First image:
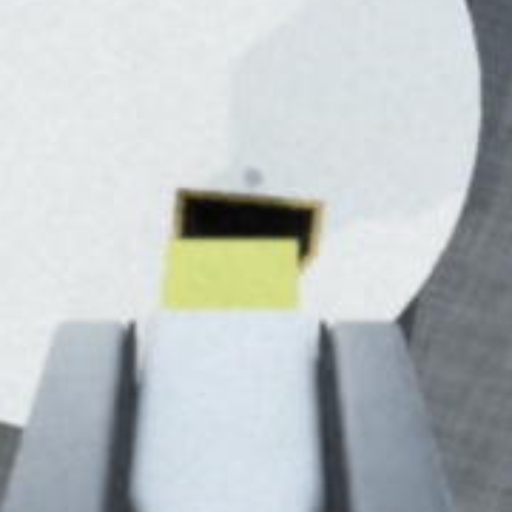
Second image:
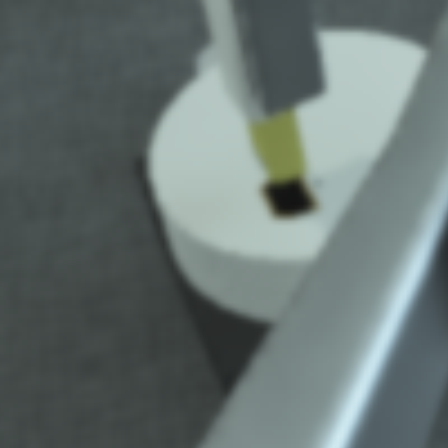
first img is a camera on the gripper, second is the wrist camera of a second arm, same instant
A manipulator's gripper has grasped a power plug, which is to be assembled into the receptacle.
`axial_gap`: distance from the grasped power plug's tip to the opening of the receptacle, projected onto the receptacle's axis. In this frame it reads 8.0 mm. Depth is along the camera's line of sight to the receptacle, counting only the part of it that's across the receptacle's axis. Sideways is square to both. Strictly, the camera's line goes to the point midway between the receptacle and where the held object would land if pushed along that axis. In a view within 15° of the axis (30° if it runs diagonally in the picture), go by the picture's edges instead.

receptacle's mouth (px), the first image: (245, 238)
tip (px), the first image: (231, 274)
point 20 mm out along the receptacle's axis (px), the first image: (247, 342)
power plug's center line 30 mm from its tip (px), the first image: (227, 448)
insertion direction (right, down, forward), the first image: [0.00, -0.53, 0.85]
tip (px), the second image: (279, 162)
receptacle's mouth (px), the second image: (287, 195)
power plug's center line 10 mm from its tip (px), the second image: (271, 125)
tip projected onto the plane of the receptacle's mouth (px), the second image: (286, 190)
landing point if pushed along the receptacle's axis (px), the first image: (230, 236)

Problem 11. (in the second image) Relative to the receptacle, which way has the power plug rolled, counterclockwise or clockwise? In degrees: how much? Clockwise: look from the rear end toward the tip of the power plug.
counterclockwise, 6 degrees

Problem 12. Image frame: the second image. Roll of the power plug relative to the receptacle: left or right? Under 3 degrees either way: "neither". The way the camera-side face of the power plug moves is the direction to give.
right

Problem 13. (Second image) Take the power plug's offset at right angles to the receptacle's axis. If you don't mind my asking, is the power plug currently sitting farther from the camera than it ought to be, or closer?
farther

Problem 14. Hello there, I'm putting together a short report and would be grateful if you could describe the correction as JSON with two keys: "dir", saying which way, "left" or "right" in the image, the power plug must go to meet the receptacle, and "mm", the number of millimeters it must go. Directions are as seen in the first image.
{"dir": "right", "mm": 1.4}

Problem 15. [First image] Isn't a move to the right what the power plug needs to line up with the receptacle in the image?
Yes
